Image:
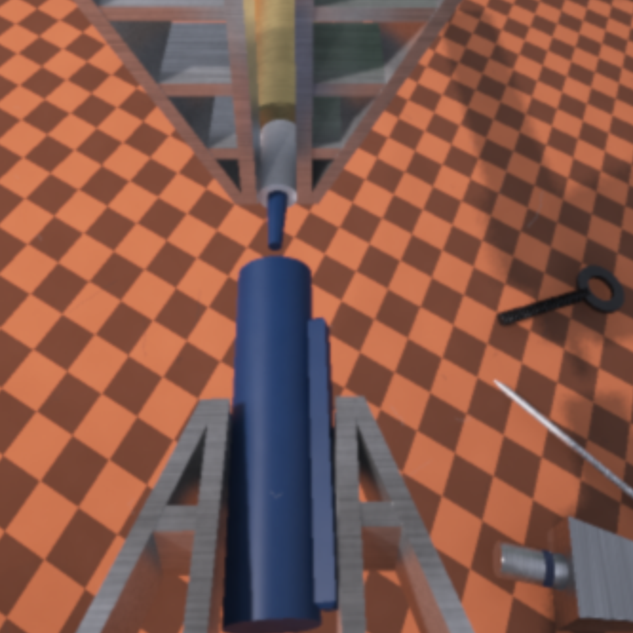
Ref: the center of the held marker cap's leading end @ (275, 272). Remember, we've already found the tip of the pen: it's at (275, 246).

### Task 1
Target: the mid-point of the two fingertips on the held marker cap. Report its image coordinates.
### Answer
(283, 420)

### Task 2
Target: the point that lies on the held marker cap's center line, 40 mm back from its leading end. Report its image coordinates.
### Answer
(272, 597)

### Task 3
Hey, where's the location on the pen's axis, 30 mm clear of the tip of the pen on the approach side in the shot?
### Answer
(265, 444)

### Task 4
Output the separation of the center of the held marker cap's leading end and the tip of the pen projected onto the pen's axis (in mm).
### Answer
4.9 mm

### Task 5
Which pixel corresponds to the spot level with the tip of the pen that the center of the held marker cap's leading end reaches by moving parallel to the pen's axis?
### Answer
(276, 246)

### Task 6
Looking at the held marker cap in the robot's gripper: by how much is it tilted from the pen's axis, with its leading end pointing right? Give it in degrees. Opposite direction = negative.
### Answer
-2.2

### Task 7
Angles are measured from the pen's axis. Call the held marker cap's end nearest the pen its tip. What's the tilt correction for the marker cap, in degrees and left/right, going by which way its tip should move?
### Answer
2.2° right

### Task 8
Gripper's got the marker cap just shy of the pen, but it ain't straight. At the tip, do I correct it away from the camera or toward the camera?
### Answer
Away

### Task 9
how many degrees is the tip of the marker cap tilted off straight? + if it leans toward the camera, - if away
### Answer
+7.6°
